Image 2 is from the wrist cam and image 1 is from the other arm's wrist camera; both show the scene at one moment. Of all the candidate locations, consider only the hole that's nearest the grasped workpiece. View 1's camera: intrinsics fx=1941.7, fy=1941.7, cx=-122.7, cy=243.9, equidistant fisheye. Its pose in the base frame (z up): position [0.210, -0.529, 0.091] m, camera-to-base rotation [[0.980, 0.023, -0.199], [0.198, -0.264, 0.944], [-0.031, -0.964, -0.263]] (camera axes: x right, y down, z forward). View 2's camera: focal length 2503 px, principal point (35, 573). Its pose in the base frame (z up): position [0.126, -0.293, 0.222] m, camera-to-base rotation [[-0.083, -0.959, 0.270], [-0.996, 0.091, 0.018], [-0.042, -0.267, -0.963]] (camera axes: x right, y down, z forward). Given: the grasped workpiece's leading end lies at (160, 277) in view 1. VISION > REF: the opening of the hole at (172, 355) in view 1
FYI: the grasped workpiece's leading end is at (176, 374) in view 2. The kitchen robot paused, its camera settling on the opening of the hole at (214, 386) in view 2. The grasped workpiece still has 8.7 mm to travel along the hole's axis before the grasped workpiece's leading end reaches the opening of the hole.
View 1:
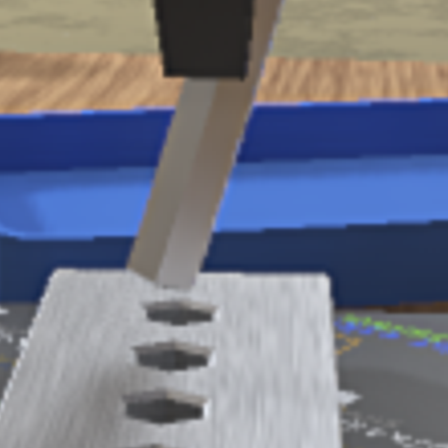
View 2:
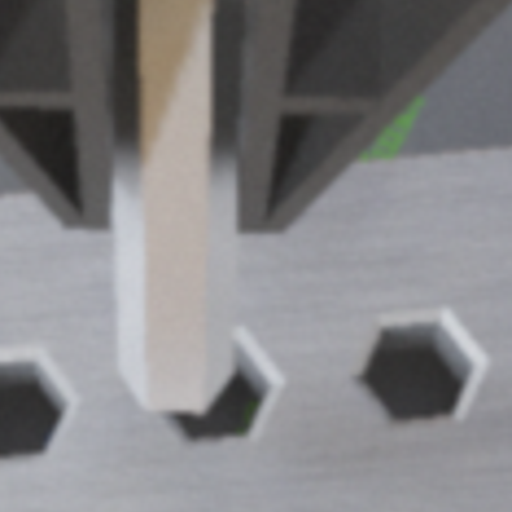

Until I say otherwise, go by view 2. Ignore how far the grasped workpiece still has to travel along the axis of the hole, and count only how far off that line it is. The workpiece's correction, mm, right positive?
3.3 mm

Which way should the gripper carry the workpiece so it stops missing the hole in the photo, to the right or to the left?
It should carry it to the right.

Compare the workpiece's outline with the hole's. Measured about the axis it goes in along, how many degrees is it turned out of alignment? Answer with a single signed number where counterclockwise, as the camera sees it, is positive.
-7 degrees

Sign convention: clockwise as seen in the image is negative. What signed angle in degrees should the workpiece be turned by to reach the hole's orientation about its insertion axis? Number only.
7

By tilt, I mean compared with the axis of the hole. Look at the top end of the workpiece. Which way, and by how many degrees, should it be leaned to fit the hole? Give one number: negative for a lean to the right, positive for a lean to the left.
-2°

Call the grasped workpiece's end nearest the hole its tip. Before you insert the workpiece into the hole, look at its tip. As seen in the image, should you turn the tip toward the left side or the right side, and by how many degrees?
The left side, 2 degrees

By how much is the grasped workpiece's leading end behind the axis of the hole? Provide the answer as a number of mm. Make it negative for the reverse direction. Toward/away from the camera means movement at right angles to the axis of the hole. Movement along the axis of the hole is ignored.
-2.3

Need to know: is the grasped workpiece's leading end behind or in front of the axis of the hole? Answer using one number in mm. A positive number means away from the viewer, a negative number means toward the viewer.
-2.3

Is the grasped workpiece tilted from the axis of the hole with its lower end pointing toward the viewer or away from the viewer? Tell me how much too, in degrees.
Toward, 16°

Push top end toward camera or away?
toward

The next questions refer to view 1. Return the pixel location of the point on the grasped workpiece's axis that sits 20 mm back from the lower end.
(208, 124)

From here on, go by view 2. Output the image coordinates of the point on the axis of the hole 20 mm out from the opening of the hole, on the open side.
(221, 300)

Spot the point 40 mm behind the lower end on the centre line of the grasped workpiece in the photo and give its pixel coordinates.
(176, 31)

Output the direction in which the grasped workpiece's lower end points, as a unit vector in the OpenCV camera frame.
[0.05, 0.53, 0.85]

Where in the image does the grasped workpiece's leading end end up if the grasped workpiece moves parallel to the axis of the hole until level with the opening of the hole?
(175, 409)

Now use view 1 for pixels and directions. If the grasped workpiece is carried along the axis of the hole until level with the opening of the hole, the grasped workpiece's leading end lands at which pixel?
(160, 345)
